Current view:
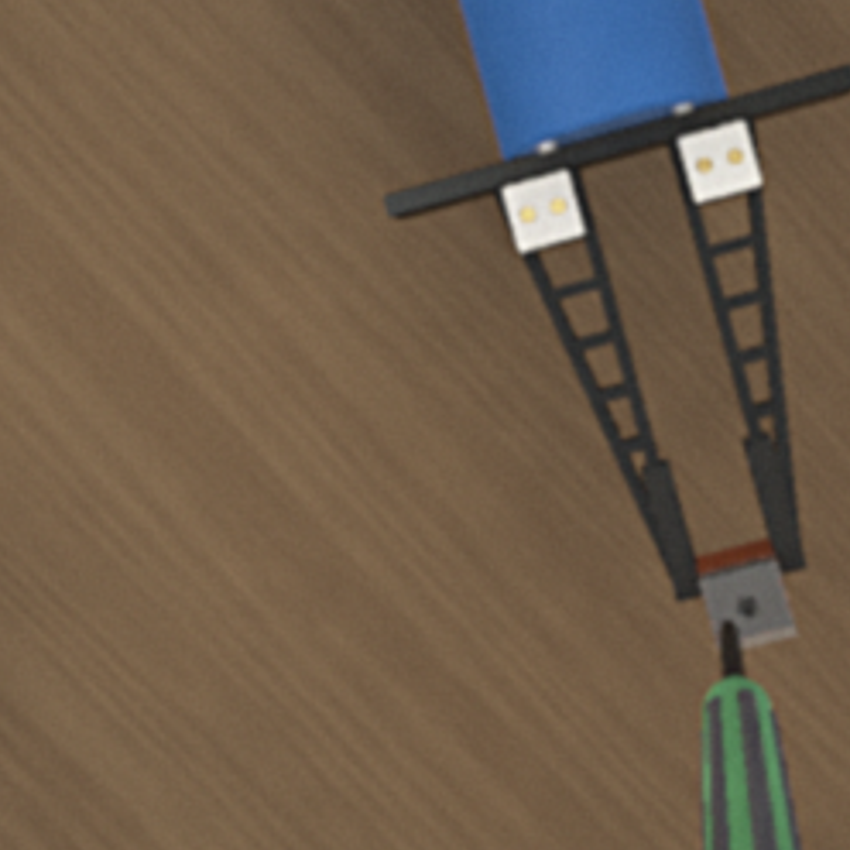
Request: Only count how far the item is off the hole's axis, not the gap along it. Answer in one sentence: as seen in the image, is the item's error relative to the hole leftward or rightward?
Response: Its error is leftward.
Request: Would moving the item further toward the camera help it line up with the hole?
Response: No
